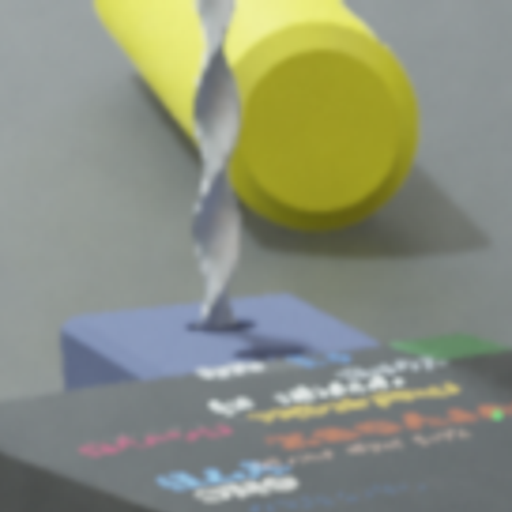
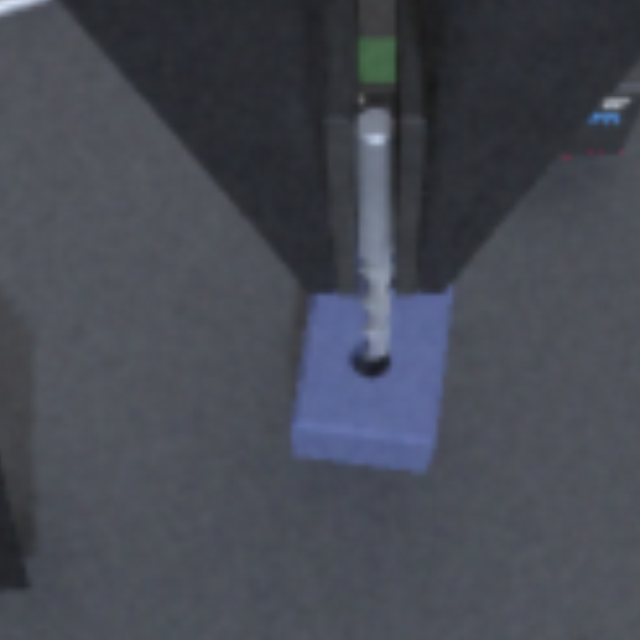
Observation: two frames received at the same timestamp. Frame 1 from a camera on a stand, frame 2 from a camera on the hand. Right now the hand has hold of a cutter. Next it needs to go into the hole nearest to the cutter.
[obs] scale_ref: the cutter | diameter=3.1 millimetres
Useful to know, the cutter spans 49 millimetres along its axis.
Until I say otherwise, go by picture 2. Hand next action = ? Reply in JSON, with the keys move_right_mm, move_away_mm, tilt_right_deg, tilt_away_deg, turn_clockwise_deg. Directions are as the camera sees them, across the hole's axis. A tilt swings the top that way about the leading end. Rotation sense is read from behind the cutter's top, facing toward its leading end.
{"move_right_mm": -0.5, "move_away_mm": -0.6, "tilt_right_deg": 3, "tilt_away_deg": -2, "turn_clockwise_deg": 0}
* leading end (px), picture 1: (217, 324)
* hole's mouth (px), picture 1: (221, 325)
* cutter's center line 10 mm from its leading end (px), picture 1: (216, 167)
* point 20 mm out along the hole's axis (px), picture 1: (201, 7)
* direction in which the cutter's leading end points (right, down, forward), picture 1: [-0.02, 0.93, 0.37]
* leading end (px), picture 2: (375, 353)
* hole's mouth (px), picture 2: (370, 358)
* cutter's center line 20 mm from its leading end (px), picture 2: (375, 280)
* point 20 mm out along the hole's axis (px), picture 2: (378, 295)
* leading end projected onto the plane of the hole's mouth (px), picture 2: (375, 353)
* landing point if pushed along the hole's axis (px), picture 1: (217, 327)
